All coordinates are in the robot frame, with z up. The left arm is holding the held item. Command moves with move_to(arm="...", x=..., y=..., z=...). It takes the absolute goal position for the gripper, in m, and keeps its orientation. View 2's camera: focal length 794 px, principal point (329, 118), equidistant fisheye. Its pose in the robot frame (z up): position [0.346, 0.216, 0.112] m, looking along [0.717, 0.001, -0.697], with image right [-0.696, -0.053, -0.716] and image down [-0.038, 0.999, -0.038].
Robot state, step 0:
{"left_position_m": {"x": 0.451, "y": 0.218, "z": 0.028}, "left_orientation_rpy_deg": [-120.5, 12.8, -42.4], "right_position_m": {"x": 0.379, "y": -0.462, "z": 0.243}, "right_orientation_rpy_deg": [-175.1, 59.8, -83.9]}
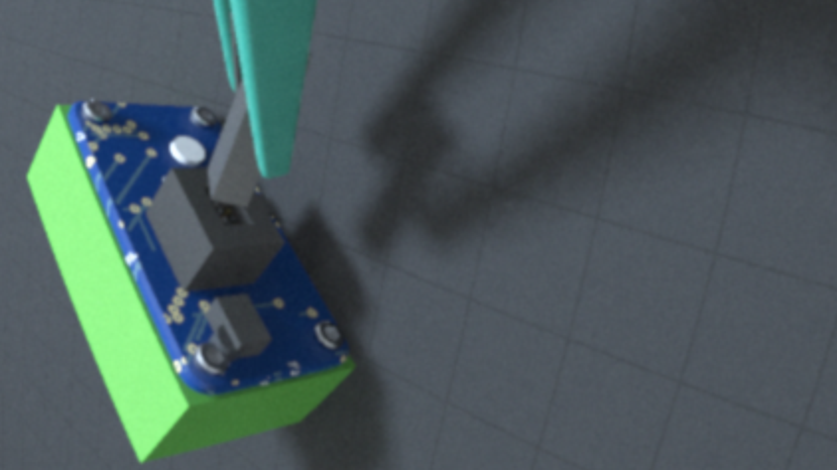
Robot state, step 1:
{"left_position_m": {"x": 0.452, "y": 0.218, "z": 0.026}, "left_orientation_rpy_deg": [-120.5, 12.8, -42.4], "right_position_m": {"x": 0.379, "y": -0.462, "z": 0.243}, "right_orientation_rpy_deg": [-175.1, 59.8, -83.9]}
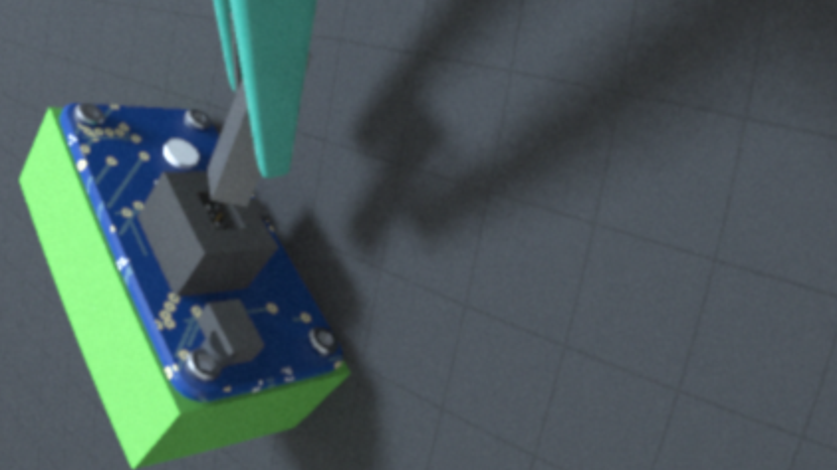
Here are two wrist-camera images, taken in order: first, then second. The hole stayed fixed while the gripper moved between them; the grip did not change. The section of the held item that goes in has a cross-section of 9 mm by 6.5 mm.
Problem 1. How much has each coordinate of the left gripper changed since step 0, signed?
{"x": 0.001, "y": 0.000, "z": -0.002}
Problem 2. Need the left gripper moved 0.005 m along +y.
move_to(arm="left", x=0.452, y=0.223, z=0.026)
